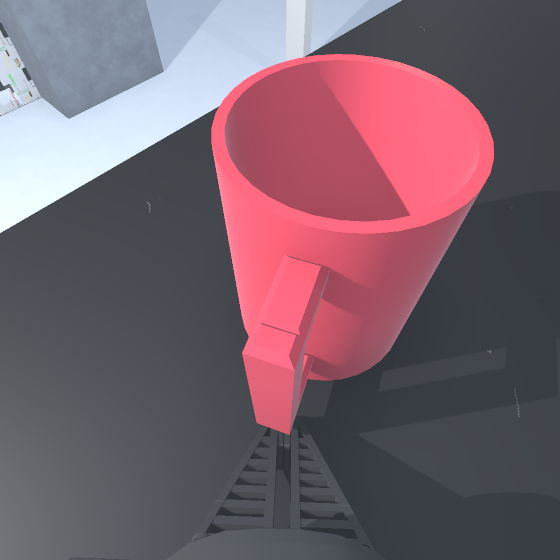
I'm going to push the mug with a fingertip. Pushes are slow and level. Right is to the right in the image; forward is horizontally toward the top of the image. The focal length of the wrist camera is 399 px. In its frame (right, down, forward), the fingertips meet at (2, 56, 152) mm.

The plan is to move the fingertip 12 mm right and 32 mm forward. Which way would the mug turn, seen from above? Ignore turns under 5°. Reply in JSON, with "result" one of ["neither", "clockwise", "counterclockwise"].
{"result": "neither"}

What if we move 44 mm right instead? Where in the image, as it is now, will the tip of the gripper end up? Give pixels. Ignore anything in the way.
(399, 427)
